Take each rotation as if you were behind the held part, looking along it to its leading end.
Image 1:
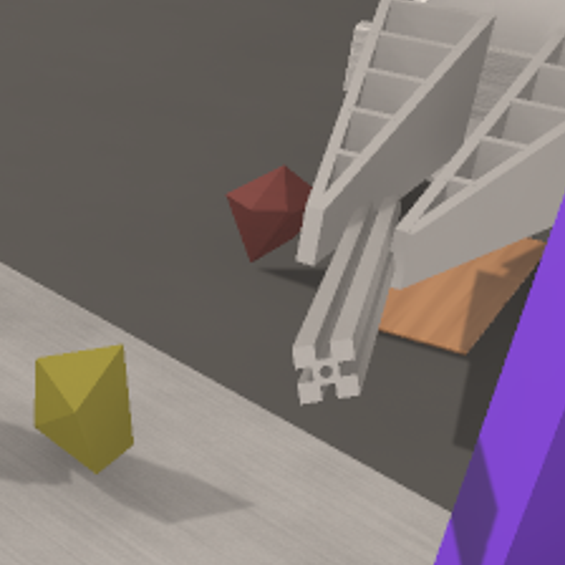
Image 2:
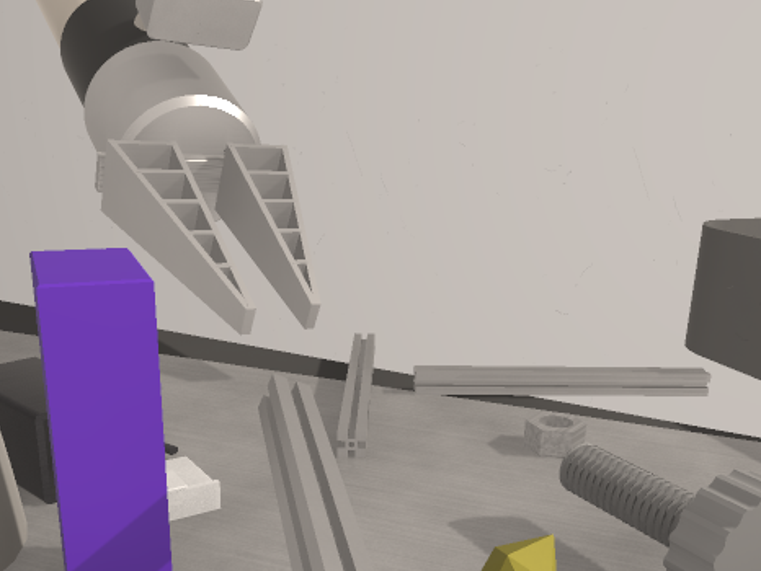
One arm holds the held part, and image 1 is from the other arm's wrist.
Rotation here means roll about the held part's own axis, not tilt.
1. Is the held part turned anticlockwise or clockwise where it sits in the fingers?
clockwise
